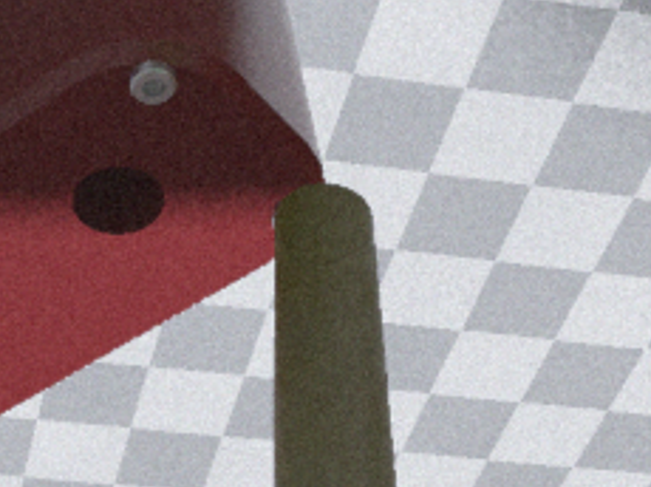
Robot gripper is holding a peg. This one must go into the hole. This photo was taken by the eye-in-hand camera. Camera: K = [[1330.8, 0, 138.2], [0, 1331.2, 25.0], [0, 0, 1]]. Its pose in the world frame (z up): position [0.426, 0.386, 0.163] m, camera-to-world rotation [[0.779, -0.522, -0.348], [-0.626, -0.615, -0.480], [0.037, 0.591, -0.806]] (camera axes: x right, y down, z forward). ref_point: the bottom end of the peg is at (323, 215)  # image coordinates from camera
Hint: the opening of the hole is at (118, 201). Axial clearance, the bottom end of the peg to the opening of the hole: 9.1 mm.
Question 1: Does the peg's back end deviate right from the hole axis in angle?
No
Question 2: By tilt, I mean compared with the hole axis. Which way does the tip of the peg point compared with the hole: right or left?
Right
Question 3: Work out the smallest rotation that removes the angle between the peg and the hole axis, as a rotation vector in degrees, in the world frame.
[7, 3, 0]
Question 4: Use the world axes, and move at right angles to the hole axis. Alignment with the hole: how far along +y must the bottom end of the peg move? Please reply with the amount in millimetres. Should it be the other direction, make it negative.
5.8
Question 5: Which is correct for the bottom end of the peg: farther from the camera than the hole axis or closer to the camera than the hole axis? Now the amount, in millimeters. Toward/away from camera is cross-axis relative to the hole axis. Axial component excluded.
Closer, 4.3 mm
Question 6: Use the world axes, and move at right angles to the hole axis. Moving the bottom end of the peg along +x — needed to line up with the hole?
No
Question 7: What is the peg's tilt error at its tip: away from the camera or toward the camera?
The tip is off by 4° away from the camera.
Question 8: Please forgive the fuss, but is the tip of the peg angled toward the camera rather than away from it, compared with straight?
No
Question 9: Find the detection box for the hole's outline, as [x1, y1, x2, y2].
[72, 166, 165, 234]
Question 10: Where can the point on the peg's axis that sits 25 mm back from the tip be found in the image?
(333, 454)
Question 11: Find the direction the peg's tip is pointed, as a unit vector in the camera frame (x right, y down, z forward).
[0.09, -0.54, 0.84]
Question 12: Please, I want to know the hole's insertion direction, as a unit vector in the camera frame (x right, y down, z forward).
[-0.04, -0.59, 0.81]
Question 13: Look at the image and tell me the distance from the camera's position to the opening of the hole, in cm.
12.5 cm
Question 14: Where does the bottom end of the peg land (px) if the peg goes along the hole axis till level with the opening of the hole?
(308, 144)
